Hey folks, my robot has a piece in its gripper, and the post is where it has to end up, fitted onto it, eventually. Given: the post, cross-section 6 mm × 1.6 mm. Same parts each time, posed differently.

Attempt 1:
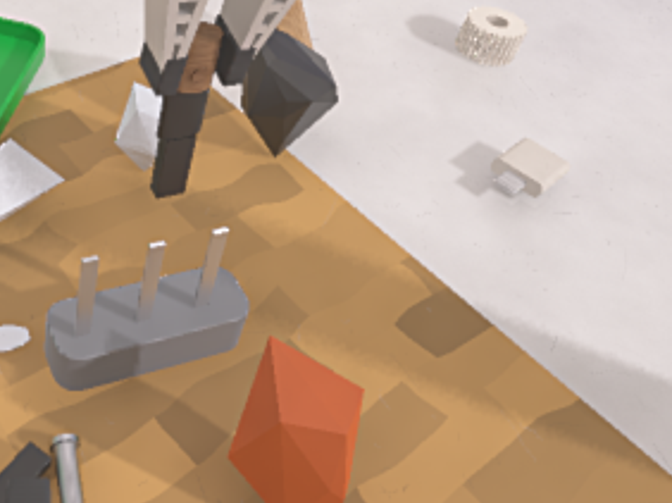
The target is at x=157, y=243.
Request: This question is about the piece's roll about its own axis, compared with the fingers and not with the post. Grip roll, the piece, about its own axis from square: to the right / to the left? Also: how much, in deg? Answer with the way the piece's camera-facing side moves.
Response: left, 0.1°

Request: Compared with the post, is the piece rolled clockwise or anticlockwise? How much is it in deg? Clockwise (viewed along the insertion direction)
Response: 0.0°

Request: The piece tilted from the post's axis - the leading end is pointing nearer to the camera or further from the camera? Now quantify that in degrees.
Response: 0.0°

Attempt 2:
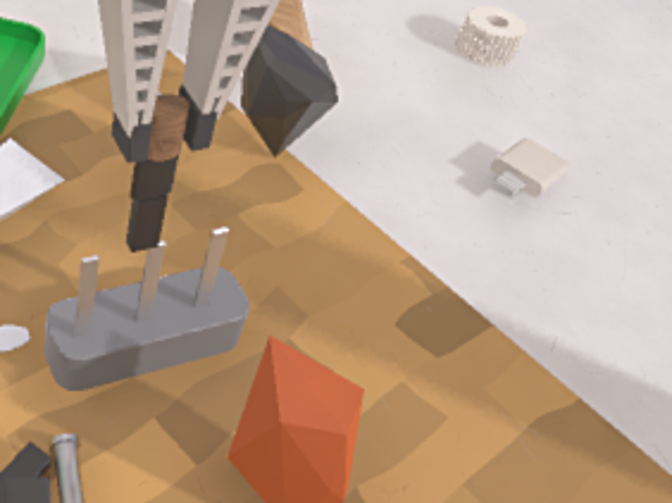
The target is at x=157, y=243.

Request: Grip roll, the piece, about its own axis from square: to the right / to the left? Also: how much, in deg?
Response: 0.0°

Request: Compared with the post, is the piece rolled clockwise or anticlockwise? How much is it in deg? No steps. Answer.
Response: 0.0°

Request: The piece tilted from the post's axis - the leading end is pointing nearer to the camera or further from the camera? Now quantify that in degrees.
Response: 0.0°

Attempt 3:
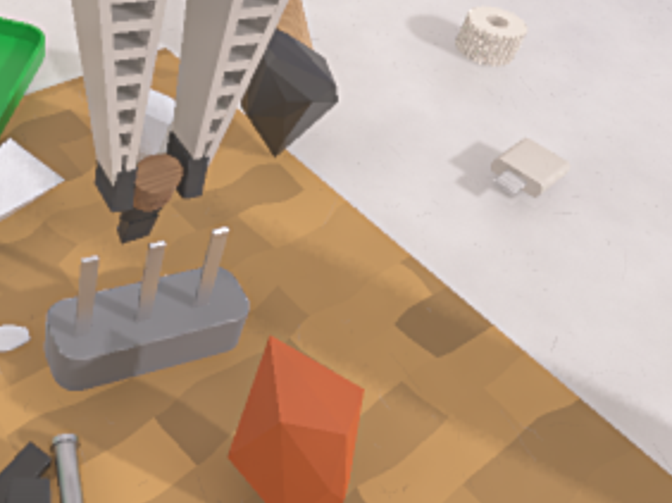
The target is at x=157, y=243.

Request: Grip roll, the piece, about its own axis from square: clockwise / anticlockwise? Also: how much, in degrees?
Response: anticlockwise, 3.0°

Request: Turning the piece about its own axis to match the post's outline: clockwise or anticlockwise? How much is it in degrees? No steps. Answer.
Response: clockwise, 0.7°

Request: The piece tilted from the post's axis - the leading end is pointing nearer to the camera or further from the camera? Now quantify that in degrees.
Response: further, 26.5°

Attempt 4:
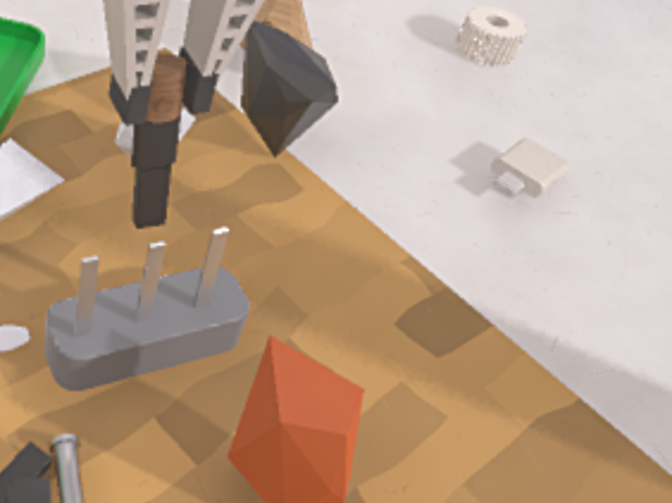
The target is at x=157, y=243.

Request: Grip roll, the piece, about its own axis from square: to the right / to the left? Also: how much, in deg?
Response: left, 5.4°

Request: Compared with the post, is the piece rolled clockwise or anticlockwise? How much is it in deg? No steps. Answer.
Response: clockwise, 5.3°

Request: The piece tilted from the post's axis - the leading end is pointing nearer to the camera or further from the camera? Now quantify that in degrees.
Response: nearer, 4.0°

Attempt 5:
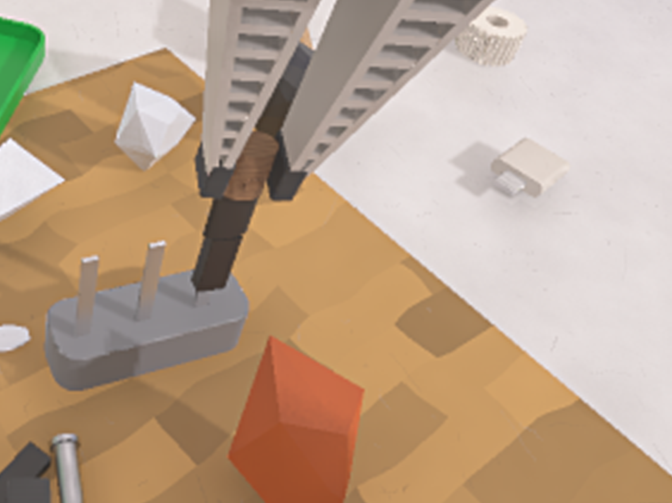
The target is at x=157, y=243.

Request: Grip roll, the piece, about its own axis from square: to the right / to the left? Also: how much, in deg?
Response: right, 11.0°

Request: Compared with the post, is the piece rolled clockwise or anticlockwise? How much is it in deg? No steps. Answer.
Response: clockwise, 4.7°

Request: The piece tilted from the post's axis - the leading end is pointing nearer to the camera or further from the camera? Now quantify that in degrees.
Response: nearer, 1.3°

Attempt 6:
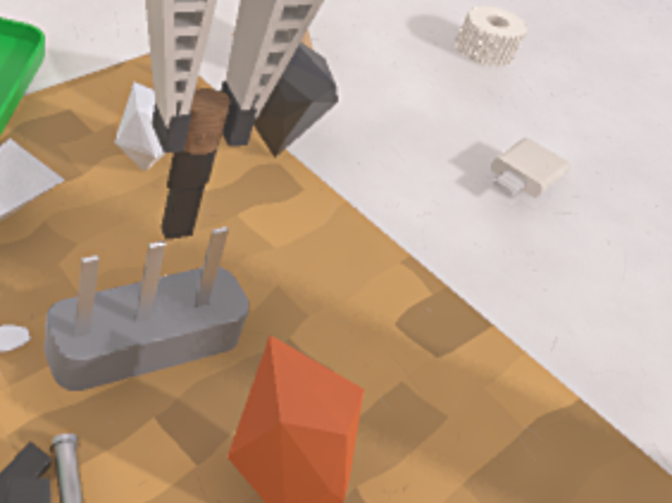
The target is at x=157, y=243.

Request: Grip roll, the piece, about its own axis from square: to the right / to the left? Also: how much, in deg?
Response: right, 2.1°

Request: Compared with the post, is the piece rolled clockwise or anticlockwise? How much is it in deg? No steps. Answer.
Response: clockwise, 4.6°

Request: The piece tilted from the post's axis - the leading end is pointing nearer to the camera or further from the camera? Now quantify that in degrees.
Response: further, 2.8°
